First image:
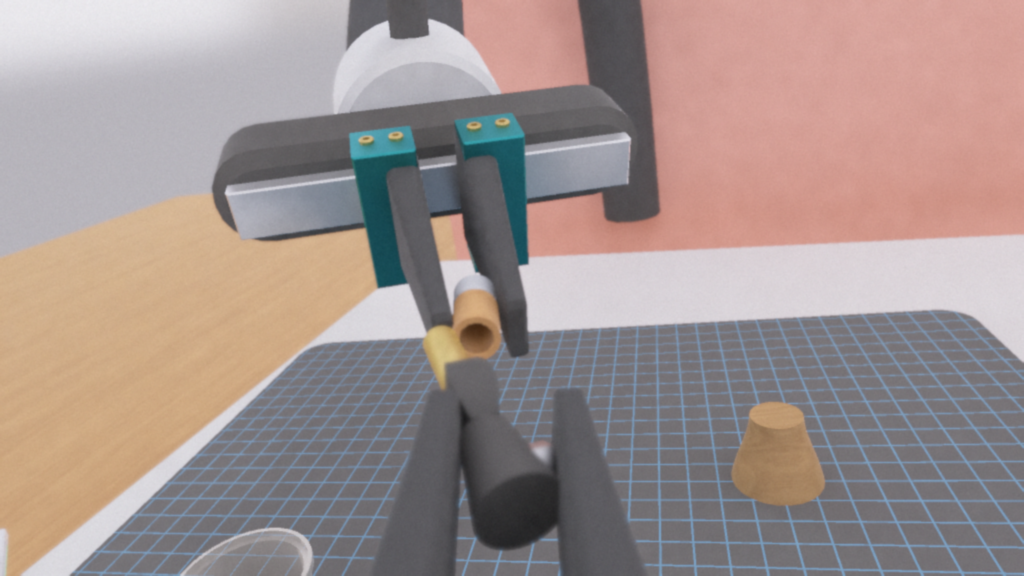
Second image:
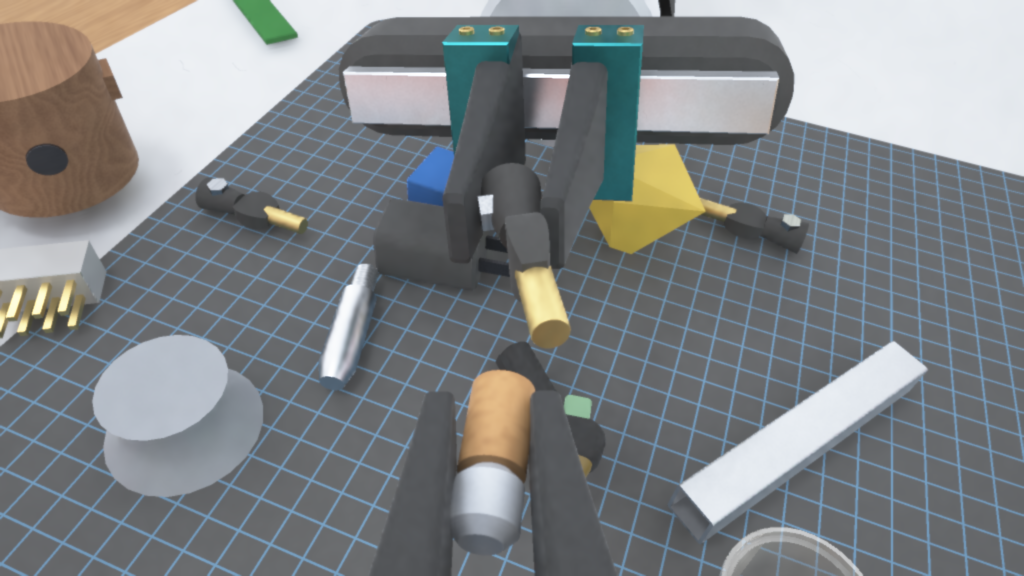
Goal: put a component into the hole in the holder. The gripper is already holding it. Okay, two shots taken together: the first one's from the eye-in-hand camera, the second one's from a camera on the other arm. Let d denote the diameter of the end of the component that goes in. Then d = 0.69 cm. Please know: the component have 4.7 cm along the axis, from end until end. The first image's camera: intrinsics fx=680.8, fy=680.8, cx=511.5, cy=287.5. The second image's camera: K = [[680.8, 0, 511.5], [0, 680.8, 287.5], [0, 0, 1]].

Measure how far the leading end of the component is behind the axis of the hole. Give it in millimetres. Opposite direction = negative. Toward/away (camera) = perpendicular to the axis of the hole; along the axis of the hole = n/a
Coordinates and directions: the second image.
-5
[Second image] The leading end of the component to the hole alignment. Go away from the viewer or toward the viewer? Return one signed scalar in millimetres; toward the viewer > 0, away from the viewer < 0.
-5
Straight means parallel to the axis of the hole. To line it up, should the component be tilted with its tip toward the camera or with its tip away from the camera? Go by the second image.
Tilt it 7° with its tip away from the camera.
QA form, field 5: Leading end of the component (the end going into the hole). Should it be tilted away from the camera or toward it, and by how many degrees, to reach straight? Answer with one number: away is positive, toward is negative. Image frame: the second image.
7°
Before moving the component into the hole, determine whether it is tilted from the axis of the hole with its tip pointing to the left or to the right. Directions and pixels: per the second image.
right
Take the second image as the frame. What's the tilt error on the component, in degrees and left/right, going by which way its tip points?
15° right
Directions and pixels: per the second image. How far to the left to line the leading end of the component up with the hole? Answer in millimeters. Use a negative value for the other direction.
7
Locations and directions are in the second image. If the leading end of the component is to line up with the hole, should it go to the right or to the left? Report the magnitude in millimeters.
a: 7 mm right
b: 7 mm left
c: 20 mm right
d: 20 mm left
b
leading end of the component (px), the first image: (439, 340)
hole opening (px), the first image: (476, 339)
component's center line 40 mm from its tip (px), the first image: (504, 477)
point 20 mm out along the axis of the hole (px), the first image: (478, 387)
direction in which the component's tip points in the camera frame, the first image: [-0.33, -0.44, 0.83]
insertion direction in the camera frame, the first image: [-0.07, -0.38, 0.92]
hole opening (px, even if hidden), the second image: (503, 390)
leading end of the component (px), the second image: (551, 334)
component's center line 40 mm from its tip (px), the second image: (514, 208)
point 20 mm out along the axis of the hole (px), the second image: (516, 303)
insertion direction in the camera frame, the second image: [-0.11, 0.70, -0.71]
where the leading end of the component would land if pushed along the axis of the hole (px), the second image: (547, 375)
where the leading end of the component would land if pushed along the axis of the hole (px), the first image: (441, 321)
